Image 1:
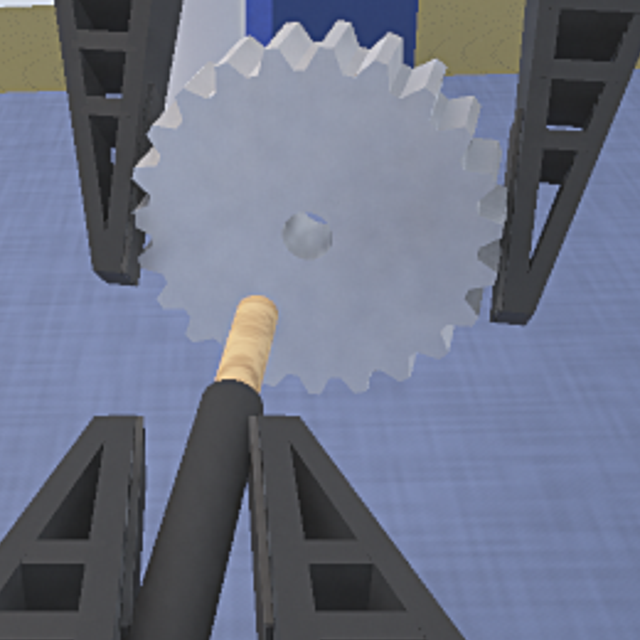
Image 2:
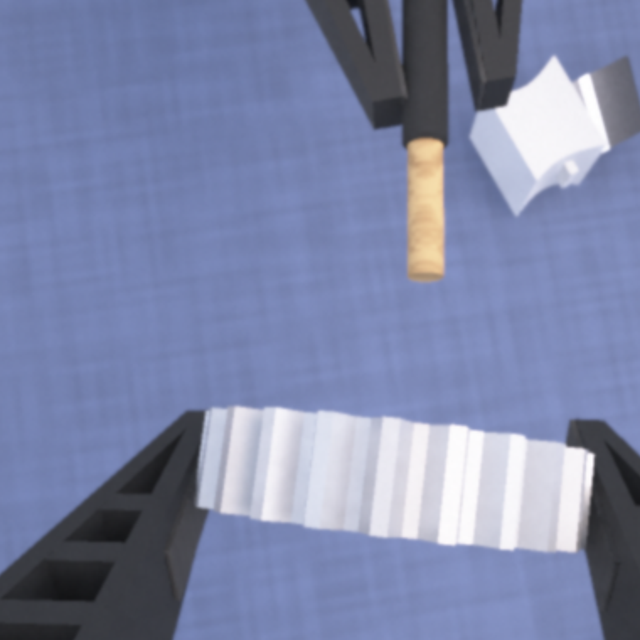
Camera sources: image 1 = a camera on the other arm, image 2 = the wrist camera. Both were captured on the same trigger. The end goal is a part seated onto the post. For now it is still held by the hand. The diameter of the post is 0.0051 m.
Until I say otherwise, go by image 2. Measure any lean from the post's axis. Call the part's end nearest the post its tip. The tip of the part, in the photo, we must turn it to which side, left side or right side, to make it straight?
left

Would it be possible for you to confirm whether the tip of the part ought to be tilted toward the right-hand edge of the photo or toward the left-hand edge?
It ought to be tilted toward the left-hand edge.

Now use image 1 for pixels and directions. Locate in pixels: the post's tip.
(257, 313)

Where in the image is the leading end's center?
(307, 236)

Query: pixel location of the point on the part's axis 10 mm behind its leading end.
(321, 206)

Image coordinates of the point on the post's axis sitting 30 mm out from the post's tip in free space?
(286, 209)

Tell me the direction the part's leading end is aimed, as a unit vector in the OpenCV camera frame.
[-0.29, 0.54, -0.79]

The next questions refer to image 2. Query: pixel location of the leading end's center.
(398, 435)

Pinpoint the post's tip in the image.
(425, 277)

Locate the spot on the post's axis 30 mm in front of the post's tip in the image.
(426, 492)

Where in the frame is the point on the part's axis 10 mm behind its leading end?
(390, 508)

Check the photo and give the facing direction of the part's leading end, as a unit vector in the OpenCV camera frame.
[0.11, -0.99, 0.11]

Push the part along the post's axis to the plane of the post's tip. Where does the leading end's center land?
(398, 277)

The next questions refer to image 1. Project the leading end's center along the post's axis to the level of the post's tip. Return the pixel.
(288, 317)

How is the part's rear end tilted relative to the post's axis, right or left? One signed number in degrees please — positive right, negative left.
+6

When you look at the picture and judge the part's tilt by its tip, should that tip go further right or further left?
The tip should go further right.
